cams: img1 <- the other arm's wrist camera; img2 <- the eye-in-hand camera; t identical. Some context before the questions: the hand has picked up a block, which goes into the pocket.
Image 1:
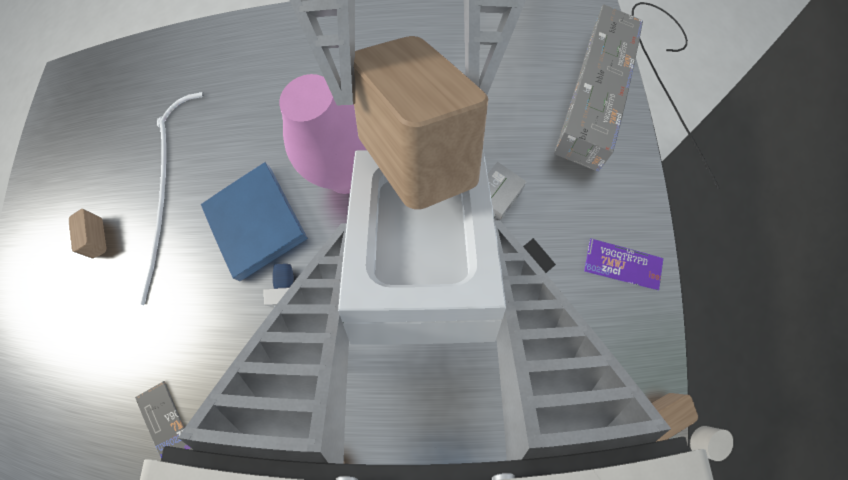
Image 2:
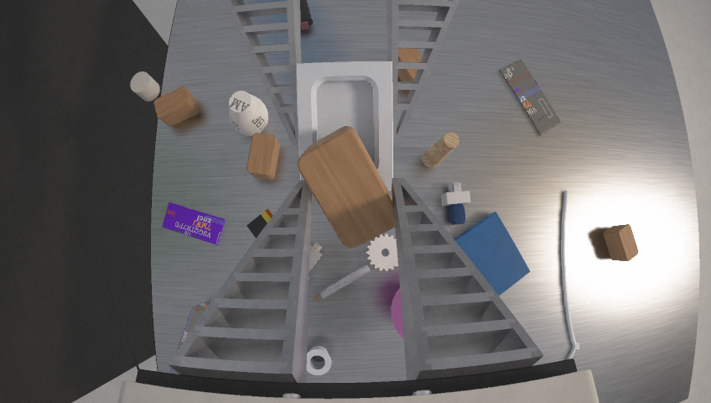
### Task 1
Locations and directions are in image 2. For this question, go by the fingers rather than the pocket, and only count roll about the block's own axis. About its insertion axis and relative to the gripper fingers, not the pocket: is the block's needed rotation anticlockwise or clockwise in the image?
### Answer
clockwise
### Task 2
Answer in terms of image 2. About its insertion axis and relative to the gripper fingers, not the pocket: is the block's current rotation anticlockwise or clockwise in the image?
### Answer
anticlockwise
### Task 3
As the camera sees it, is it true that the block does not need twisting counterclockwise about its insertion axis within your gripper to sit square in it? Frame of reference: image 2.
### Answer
Yes
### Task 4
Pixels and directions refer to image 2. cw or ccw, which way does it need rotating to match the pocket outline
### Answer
cw
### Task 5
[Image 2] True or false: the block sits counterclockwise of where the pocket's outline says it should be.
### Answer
True.
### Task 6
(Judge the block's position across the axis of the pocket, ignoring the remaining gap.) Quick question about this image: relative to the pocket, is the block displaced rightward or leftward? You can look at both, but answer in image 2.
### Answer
It's displaced rightward.
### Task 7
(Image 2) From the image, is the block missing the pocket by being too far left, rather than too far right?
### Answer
No
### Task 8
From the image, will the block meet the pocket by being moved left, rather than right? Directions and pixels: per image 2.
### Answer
Yes
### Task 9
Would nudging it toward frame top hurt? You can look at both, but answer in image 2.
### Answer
No
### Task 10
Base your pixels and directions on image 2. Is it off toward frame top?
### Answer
No
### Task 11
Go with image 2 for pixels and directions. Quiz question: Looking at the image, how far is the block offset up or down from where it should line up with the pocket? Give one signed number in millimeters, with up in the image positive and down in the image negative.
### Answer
-22 mm
